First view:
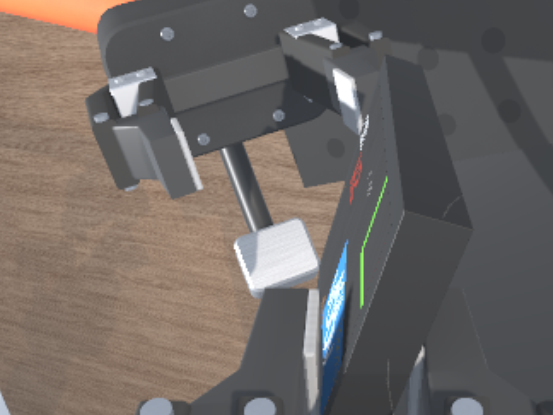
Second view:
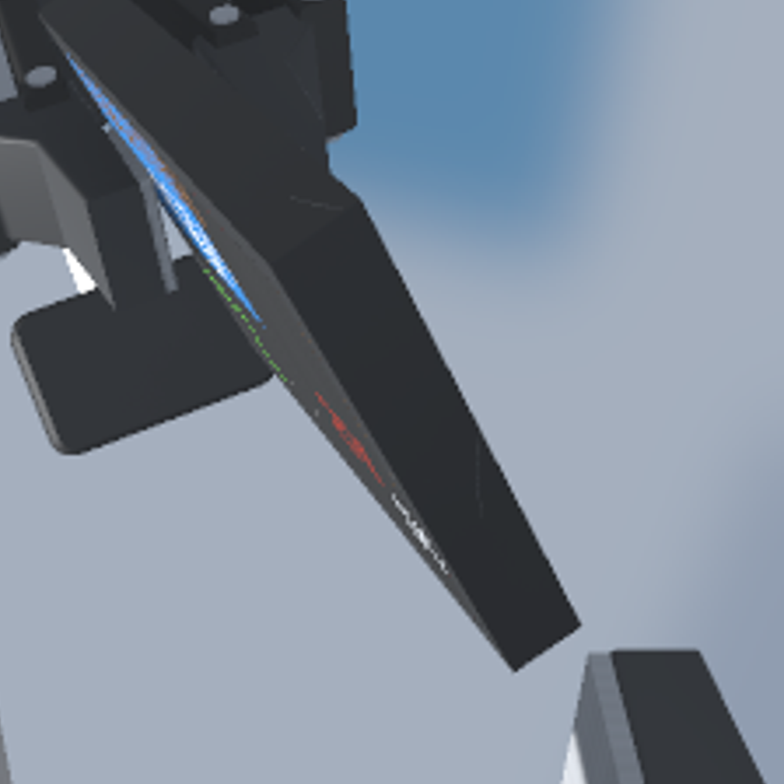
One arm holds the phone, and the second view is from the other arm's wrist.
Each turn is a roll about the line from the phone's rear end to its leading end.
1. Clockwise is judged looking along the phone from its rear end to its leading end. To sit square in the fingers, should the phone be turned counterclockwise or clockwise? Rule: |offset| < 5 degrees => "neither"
counterclockwise
